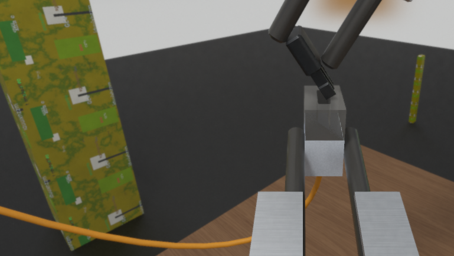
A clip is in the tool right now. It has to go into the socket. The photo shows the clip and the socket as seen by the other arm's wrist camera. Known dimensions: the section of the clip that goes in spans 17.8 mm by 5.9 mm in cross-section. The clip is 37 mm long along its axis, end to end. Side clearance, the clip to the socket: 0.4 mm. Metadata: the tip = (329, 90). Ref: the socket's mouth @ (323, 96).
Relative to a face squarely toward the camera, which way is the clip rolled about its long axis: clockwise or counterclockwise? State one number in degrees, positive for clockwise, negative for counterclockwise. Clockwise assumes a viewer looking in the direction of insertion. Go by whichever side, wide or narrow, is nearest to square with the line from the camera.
9
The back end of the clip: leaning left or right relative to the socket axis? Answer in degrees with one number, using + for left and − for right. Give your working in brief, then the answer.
Tip at (329, 90)
30 mm back along its center line: (299, 44)
If it were straight, that would be at (331, 34)
The difference has a component of 31.6 px left
At about 2.01 px/mm, that's 31.6 / 2.01 = 15.7 mm
Its back end leans asin(15.7 / 30) = 32° that way, so its tip points right
Answer: 32
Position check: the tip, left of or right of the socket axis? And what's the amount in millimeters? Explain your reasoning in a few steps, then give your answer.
Tip at (329, 90), socket at (323, 96)
Gap along the axis ≈ 2.2 mm
Pushed straight in, it lands at (329, 94)
Its miss has a component of 6.2 px right
Scale that way ≈ 1.88 px/mm
Offset = 6.2 / 1.88 = 3.3 mm
Answer: right, 3.3 mm
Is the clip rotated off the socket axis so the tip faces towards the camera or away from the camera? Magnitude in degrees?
away, 5°
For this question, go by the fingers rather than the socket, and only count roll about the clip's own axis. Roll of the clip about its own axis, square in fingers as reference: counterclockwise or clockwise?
clockwise
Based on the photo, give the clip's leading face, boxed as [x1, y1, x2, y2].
[324, 82, 336, 99]
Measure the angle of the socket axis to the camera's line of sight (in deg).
66°
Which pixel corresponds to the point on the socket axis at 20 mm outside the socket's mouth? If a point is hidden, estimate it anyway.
(324, 60)
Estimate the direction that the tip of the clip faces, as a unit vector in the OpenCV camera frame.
[0.54, 0.76, 0.38]
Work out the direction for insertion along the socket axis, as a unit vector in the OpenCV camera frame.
[0.01, 0.91, 0.42]
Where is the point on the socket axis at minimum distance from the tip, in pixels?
(323, 92)
